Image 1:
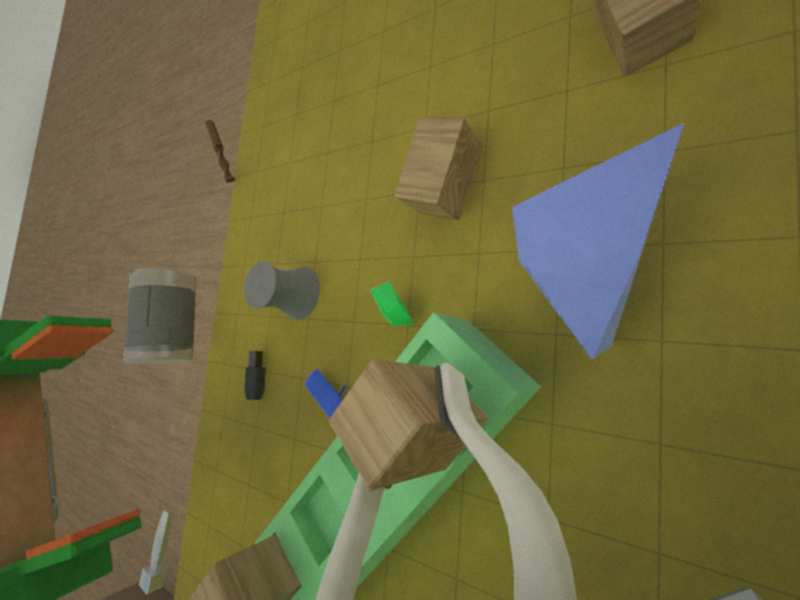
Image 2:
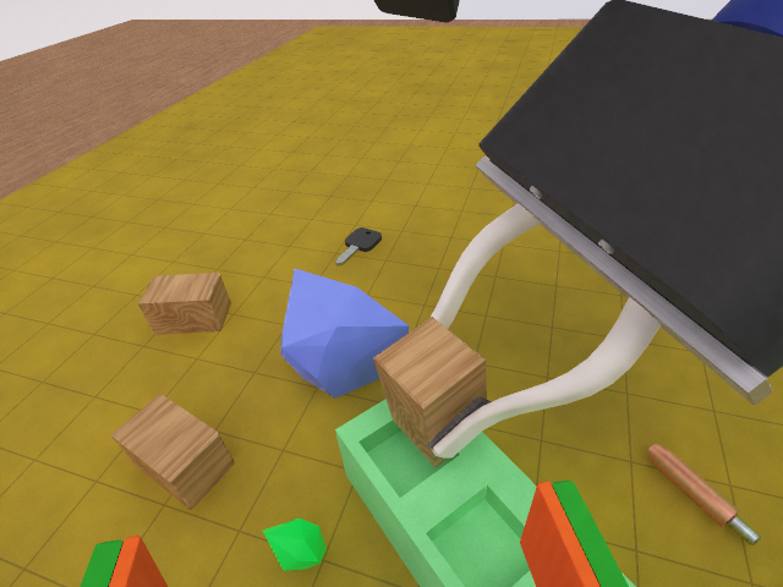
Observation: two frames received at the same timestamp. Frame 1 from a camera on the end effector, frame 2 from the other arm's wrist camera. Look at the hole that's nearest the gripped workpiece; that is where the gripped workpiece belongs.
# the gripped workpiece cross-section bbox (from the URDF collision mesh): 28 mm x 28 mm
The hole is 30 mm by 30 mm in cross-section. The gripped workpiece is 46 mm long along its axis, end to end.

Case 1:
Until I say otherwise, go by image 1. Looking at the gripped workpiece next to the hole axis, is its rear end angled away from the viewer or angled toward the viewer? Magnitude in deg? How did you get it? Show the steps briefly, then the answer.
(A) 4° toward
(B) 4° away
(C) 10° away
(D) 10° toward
If it were straight, the gripped workpiece would be seen about 27° from end-on
It's seen about 31° from end-on
Its rear end leans 31 - 27 = 4° away from the viewer, so its tip points toward the viewer
=> B
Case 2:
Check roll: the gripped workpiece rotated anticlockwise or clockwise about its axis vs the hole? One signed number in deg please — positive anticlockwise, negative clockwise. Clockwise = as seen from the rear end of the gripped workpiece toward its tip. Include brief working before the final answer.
Across its tip, its midline runs from (425, 394) to (466, 442)
Matched to the hole, that would run from (426, 393) to (465, 443)
So it's rolled about 2° anticlockwise
=> 2
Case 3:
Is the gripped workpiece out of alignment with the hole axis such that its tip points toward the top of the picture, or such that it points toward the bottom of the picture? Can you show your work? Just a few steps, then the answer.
Tip at (445, 417)
30 mm back along its center line: (400, 420)
If it were straight, that would be at (406, 428)
The difference has a component of 9.6 px toward the top of the picture
At about 3.05 px/mm, that's 9.6 / 3.05 = 3.1 mm
Its rear end leans asin(3.1 / 30) = 6° that way, so its tip points toward the bottom of the picture
=> down
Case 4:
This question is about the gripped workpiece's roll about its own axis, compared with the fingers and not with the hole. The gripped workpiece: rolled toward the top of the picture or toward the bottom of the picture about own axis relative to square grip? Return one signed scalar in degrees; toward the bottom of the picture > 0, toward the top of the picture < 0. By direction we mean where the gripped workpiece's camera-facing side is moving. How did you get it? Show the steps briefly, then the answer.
Across its tip, its midline runs from (425, 394) to (466, 442)
Square in the fingers, that would run from (430, 389) to (460, 447)
So it's rolled about 15° toward the top of the picture
=> -15
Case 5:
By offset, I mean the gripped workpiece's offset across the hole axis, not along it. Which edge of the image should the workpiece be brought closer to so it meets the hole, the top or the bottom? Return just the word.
top
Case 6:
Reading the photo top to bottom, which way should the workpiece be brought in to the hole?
Toward the top
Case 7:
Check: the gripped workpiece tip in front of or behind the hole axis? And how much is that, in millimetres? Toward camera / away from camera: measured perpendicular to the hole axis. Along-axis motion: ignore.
in front, 7.7 mm
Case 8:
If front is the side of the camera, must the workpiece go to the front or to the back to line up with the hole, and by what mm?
To the back, 7.7 mm.
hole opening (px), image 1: (428, 386)
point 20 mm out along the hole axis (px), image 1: (404, 389)
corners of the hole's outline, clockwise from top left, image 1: (426, 338), (473, 386), (430, 436), (388, 386)
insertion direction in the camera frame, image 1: [0.52, 0.14, 0.84]
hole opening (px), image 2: (408, 448)
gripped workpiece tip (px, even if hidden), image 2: (439, 423)
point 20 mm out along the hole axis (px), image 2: (406, 420)
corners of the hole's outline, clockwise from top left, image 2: (358, 441), (415, 405), (459, 454), (399, 498)
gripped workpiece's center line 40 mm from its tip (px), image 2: (429, 367)
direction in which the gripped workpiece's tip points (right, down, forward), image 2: [0.16, 0.70, 0.70]
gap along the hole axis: 5.3 mm
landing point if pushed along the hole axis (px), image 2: (439, 430)
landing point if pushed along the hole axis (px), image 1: (450, 415)
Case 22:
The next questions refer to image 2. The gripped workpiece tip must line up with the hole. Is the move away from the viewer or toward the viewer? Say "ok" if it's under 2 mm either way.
toward
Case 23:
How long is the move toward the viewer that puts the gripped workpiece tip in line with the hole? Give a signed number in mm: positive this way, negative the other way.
8.3
